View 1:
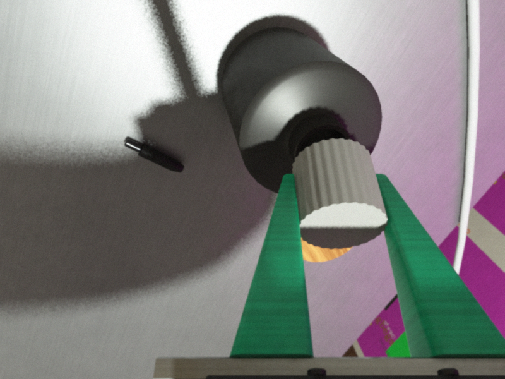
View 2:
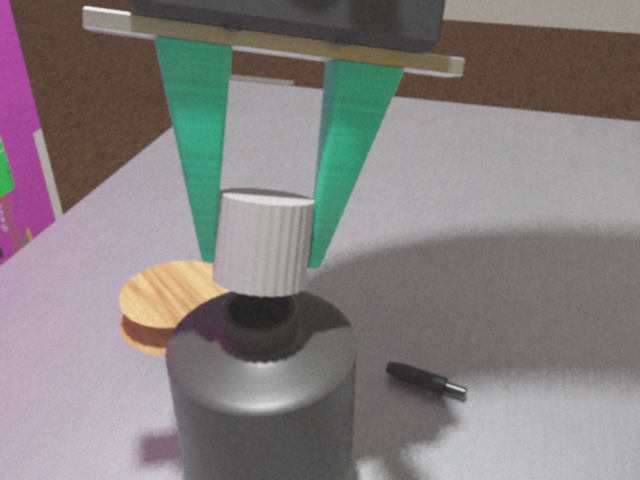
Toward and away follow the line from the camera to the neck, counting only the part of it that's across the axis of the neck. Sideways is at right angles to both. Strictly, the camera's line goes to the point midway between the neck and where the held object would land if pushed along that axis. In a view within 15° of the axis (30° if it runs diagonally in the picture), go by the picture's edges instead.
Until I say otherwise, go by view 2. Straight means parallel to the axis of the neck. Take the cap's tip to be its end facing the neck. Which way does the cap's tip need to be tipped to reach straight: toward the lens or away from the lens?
Away from the lens, by 19.6°.

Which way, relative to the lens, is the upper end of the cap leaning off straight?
Away from the lens

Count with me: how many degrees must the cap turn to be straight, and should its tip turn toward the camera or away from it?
19.6 degrees, away from the camera.

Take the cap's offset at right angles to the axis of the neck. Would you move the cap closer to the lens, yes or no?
Yes

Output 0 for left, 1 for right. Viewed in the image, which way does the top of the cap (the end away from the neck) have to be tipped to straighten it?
0

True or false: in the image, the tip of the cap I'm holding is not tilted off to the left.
False
